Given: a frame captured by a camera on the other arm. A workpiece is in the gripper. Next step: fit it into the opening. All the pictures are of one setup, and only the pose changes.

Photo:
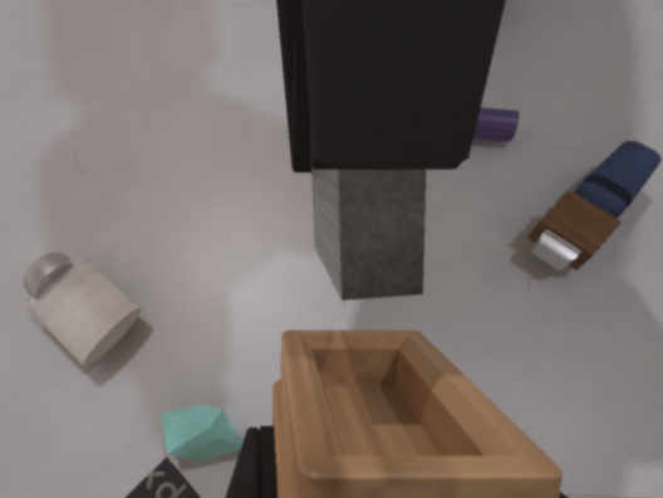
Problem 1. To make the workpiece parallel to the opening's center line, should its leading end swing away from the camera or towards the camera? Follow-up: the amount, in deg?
Towards, 5°
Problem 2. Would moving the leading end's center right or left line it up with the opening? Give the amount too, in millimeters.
Right, 3.7 mm
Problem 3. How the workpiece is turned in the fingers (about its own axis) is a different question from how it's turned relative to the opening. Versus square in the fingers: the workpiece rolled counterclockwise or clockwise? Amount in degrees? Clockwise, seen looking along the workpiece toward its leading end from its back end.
0°
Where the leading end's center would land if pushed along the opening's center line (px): [353, 358]

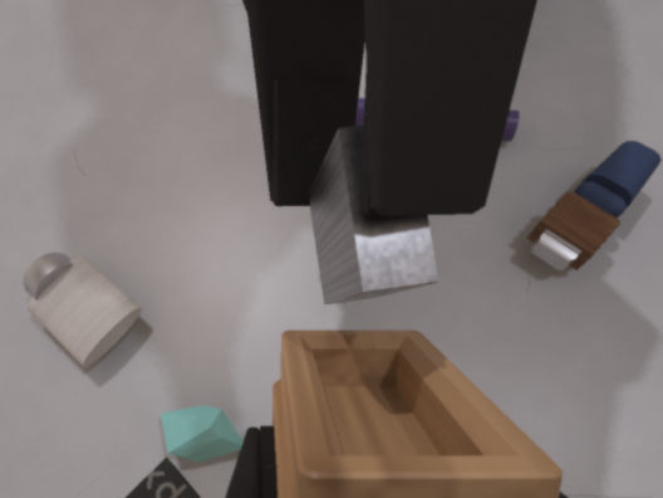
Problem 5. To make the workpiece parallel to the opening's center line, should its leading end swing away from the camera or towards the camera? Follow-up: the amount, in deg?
Away, 15°
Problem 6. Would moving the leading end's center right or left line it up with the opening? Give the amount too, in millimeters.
Right, 1.9 mm
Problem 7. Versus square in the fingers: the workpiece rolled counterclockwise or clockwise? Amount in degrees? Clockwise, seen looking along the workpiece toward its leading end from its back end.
Clockwise, 14°
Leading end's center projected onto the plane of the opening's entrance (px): [367, 351]
